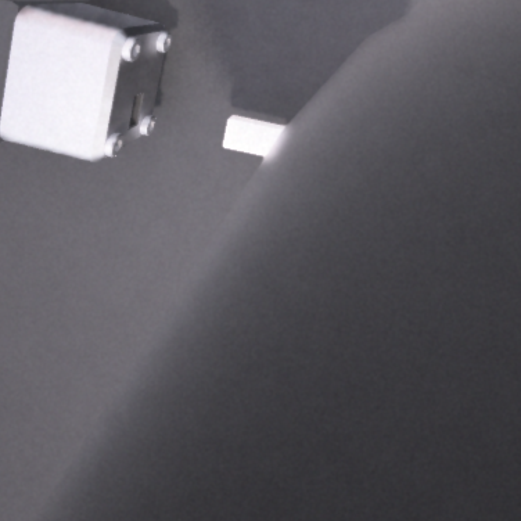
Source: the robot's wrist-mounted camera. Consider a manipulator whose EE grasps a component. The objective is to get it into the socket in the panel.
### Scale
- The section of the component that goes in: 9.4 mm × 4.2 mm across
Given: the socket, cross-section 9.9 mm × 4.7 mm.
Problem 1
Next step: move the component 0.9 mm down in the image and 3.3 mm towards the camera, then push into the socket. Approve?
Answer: Yes. It's already straight, so go ahead.
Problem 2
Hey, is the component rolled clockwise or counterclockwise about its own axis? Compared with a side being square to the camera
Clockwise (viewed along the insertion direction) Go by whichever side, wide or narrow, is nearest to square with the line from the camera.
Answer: Counterclockwise
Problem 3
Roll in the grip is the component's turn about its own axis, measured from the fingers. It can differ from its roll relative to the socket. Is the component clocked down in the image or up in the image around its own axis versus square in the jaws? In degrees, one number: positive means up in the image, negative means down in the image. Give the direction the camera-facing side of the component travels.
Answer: 0
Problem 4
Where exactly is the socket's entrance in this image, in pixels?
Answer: (136, 110)
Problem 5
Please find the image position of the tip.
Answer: (227, 130)
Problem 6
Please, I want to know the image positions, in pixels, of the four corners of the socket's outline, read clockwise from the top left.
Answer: (135, 97), (143, 93), (137, 123), (129, 128)
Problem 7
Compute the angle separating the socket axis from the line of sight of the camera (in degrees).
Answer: 66°
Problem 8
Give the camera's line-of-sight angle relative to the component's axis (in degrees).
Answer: 76°
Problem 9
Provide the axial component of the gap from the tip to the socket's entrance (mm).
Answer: 27.6 mm
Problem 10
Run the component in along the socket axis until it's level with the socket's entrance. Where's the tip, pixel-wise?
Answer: (142, 109)
